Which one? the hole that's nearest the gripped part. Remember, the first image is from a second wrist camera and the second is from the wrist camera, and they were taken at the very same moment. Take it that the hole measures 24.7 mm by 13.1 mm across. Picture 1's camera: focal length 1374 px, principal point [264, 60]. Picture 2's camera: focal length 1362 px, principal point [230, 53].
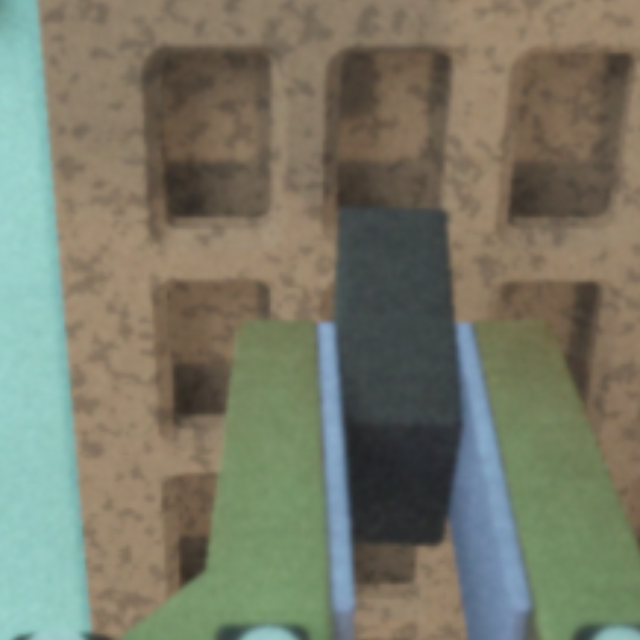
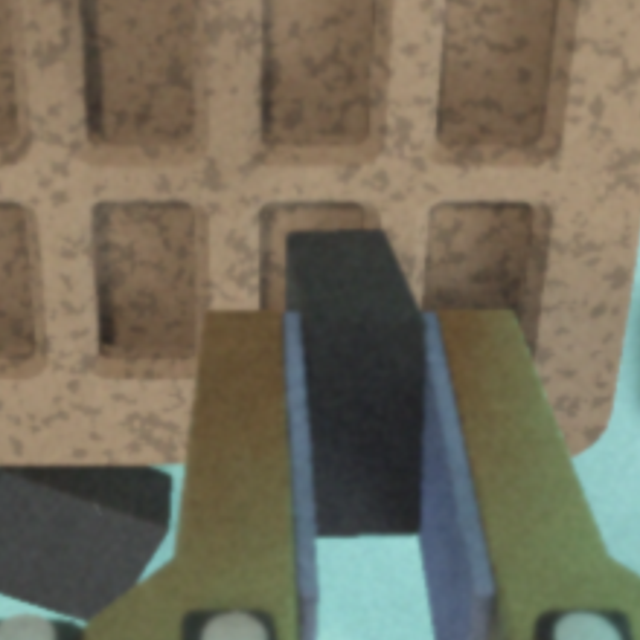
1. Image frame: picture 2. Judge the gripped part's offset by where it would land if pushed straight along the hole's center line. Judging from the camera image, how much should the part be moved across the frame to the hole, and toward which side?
2.5 mm toward the left
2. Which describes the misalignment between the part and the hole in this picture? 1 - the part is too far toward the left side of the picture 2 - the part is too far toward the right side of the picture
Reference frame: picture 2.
2
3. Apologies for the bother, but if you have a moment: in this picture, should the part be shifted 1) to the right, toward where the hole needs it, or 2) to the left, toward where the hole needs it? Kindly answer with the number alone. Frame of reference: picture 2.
2
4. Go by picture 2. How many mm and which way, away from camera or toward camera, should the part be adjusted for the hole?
6.3 mm away from the camera.
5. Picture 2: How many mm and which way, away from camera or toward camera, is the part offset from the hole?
6.3 mm toward the camera.
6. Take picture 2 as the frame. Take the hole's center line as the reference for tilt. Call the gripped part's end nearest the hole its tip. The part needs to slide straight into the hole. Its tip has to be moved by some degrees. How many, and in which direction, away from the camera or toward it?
15 degrees, toward the camera.
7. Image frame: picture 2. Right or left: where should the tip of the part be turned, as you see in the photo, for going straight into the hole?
right
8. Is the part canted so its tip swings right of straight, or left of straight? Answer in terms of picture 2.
Left
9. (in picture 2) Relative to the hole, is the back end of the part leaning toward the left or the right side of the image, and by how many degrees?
Toward the right side, 4 degrees
